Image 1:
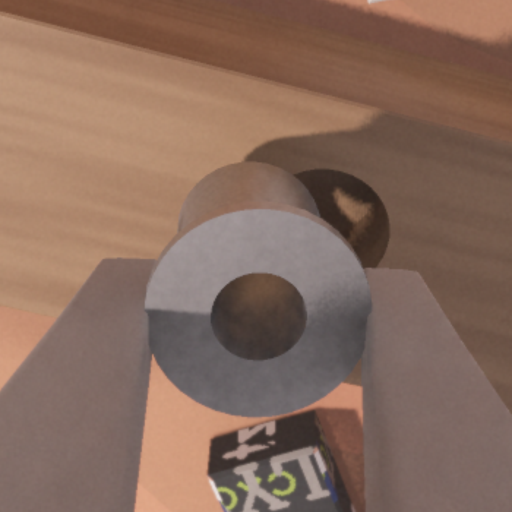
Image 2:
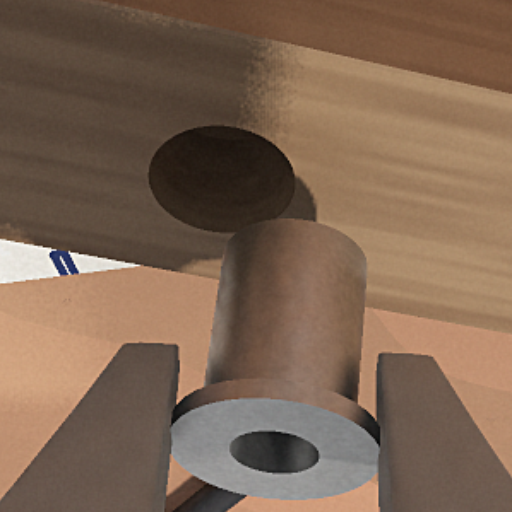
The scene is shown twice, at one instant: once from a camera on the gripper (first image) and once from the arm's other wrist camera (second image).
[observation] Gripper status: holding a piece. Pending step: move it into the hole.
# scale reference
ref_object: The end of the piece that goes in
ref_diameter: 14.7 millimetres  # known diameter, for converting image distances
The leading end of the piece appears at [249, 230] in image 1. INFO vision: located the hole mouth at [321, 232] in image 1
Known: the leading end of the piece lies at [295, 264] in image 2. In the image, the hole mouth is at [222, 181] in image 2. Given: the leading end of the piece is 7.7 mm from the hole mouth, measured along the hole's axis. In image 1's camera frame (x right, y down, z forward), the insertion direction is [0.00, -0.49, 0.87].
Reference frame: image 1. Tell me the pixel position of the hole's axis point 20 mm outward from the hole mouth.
[326, 324]
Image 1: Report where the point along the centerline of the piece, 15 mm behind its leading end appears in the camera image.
[255, 287]
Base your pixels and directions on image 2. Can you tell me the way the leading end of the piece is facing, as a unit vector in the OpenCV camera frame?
[0.08, -0.86, 0.51]
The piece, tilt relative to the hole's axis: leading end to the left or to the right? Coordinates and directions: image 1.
left
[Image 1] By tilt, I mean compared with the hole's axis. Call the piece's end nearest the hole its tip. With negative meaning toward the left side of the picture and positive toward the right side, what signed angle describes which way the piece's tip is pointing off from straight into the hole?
-4°
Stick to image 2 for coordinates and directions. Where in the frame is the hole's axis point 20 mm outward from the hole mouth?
[209, 333]
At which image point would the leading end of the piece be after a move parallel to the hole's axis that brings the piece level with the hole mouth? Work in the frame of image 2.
[296, 210]
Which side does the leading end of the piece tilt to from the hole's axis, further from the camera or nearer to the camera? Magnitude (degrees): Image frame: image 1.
further, 6°
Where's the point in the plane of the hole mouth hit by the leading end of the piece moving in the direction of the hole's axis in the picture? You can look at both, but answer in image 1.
[251, 199]
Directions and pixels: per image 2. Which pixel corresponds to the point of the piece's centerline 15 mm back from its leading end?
[281, 391]
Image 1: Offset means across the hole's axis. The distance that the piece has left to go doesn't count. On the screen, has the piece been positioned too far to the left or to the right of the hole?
It has been positioned too far to the left.
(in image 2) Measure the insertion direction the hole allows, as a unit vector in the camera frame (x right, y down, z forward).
[0.02, -0.81, 0.59]
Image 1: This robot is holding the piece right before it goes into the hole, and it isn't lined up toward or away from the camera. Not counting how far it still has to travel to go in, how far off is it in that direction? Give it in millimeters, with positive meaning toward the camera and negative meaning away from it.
+4 mm
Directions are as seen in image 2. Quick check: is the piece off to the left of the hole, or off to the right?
It's off to the right.
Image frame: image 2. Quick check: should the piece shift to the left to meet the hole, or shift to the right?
It should shift to the left.
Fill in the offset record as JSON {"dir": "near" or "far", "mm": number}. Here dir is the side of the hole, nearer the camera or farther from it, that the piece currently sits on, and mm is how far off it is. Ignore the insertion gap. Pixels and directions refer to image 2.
{"dir": "far", "mm": 3}
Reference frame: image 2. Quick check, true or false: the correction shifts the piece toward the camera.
True
